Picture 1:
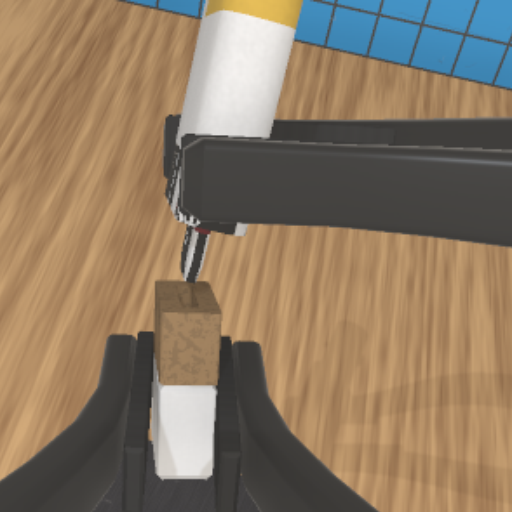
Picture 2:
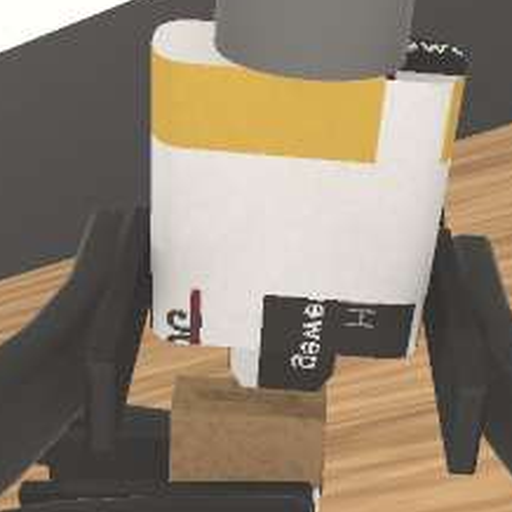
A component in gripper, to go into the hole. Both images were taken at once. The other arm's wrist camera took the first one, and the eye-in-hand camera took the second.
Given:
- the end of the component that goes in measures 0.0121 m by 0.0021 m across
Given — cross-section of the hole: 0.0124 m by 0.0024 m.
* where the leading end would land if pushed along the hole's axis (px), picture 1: x=187, y=290
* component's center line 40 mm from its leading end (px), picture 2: x=308, y=69
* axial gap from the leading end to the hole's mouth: 2 mm
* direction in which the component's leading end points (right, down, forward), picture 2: [-0.08, 0.78, 0.63]
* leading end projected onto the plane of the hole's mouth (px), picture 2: x=278, y=400
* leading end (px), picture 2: x=279, y=384
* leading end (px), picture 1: x=187, y=275
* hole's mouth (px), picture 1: x=186, y=295
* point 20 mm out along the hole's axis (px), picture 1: x=193, y=143
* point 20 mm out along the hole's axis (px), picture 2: x=259, y=240
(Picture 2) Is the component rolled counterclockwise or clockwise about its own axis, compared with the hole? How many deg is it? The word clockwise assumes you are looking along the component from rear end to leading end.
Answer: 0.0 deg
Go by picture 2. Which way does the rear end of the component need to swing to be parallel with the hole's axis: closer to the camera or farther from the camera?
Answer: farther
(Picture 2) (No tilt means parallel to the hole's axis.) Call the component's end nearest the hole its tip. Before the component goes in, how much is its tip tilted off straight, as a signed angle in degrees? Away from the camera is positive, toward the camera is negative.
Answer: +10.3°
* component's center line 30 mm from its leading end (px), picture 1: x=239, y=48
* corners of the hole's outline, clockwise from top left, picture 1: x=175, y=285, x=191, y=285, x=199, y=307, x=181, y=307
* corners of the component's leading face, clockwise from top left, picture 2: x=239, y=377, x=319, y=383, x=319, y=392, x=239, y=386
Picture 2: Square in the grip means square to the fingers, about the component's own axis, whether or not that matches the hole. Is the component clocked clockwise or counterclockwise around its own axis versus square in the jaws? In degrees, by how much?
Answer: clockwise, 0.1 deg
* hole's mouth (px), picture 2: x=250, y=397
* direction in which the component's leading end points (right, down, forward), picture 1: [-0.23, 0.91, 0.34]
